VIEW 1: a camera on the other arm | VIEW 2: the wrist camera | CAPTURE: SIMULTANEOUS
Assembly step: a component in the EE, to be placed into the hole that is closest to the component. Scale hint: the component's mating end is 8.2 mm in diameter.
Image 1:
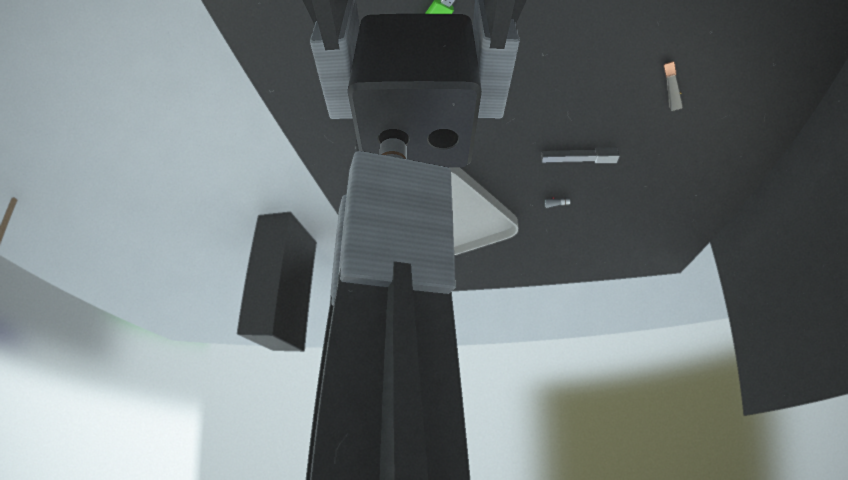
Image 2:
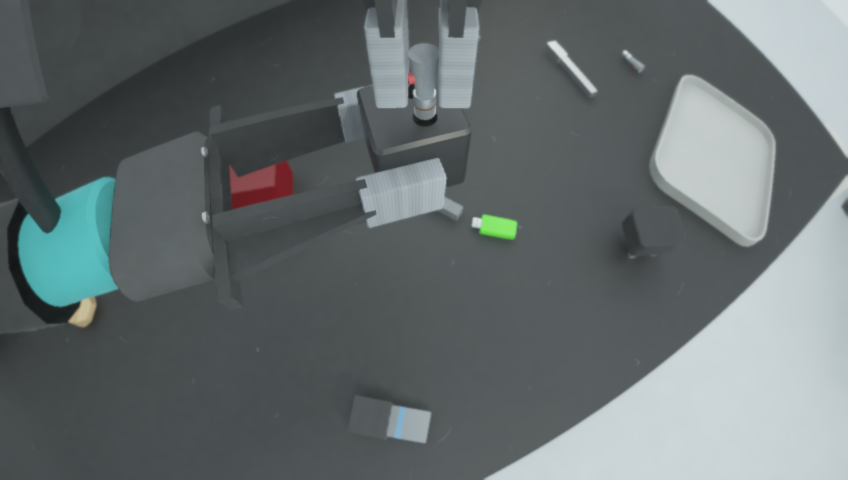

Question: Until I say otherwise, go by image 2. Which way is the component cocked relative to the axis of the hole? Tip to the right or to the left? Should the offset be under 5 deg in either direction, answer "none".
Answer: none
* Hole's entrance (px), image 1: (393, 139)
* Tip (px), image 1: (393, 146)
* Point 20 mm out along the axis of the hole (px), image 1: (390, 193)
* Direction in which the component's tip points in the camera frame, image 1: [0.00, -0.89, 0.45]
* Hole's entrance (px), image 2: (425, 116)
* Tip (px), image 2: (425, 112)
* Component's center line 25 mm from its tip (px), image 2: (424, 63)
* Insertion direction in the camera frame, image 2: [0.01, 0.41, 0.91]
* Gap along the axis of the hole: 2.8 mm
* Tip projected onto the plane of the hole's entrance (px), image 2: (425, 116)
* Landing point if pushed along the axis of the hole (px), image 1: (393, 139)
